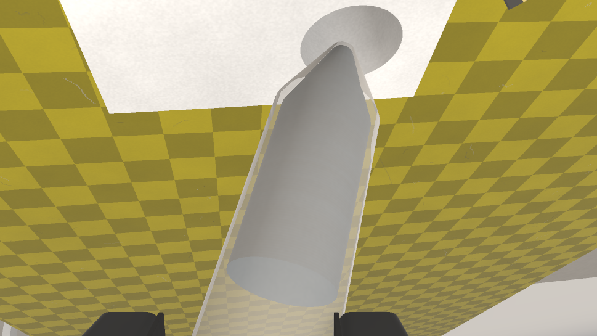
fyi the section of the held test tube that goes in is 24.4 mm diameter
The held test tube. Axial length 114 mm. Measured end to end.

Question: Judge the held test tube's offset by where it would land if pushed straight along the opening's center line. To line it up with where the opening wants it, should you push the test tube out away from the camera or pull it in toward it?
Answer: Push out
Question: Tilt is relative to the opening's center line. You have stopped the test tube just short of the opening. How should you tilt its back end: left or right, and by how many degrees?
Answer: Right, 18.1°
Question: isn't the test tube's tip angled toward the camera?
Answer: no
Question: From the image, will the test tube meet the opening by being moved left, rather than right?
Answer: No
